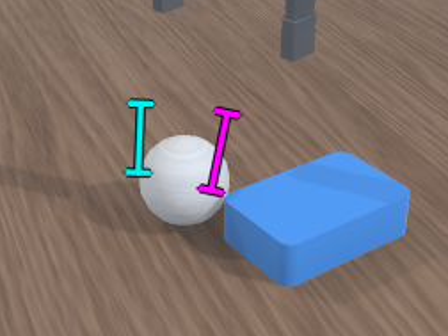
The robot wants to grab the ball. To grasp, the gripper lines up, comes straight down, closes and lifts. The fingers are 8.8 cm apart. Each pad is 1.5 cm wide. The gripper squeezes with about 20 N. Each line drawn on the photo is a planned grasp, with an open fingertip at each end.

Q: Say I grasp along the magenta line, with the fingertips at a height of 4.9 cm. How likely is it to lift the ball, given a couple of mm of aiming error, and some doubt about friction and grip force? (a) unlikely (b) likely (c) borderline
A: a
